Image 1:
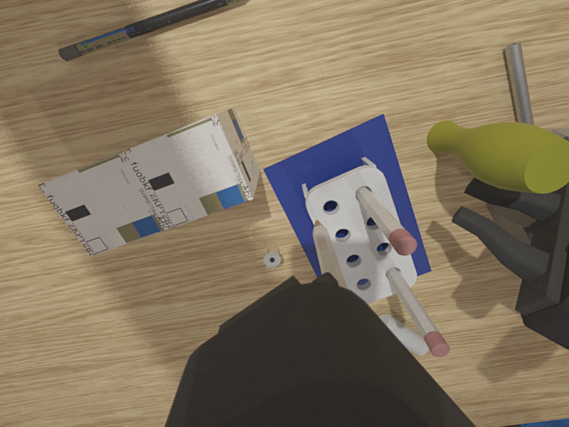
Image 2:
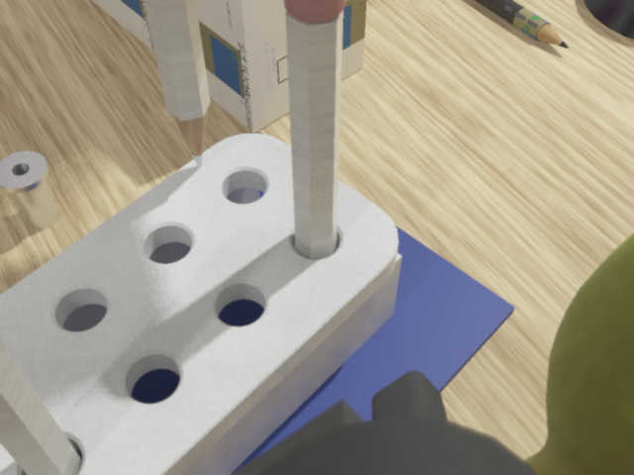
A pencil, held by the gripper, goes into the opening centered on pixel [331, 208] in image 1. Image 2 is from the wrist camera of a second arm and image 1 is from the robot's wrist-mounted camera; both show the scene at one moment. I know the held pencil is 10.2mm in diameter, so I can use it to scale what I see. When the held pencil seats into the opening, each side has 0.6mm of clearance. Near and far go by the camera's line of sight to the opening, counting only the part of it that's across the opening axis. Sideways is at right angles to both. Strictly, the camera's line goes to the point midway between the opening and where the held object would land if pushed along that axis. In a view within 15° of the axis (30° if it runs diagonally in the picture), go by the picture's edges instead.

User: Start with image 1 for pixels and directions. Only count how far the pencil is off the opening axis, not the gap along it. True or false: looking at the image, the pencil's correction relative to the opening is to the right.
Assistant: True
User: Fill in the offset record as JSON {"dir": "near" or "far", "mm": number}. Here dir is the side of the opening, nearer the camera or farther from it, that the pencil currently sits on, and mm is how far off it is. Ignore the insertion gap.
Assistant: {"dir": "far", "mm": 4.1}
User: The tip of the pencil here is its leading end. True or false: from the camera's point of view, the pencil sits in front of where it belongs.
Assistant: False
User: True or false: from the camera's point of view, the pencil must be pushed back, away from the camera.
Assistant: False
